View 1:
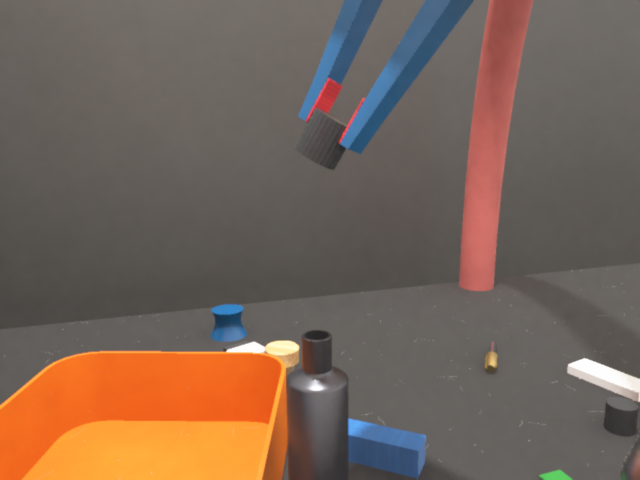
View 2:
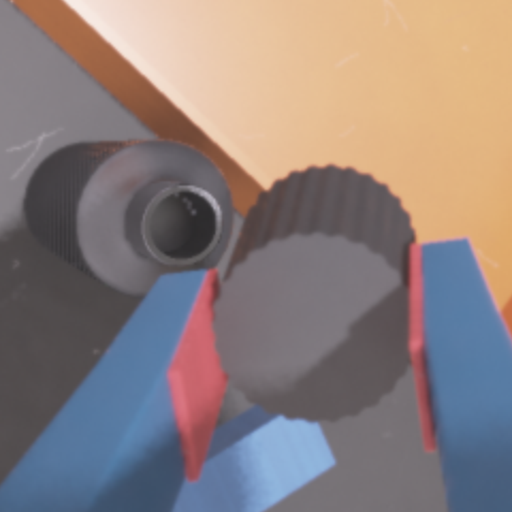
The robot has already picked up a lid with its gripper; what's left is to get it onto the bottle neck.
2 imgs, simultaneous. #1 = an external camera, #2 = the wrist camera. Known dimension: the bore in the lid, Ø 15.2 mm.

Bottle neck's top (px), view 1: (316, 335)
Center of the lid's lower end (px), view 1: (314, 158)
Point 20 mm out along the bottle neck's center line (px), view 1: (316, 294)
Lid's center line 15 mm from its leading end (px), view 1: (331, 127)
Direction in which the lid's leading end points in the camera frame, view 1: [-0.48, 0.84, 0.25]
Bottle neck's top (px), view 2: (183, 225)
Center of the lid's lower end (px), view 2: (328, 247)
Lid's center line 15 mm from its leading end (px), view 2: (318, 309)
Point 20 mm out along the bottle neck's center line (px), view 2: (212, 232)
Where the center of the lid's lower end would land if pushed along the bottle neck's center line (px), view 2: (168, 212)
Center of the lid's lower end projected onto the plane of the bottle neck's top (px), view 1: (316, 337)
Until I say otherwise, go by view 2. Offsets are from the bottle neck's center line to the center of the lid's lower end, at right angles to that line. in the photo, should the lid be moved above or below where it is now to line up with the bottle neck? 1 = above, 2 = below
2
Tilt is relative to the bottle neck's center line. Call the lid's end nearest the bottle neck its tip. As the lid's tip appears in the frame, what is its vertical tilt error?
Tip tilted up
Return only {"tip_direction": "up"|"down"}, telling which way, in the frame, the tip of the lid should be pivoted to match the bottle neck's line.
{"tip_direction": "down"}
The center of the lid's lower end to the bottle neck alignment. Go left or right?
Right
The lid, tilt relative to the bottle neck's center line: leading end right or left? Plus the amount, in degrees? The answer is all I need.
Right, 22°
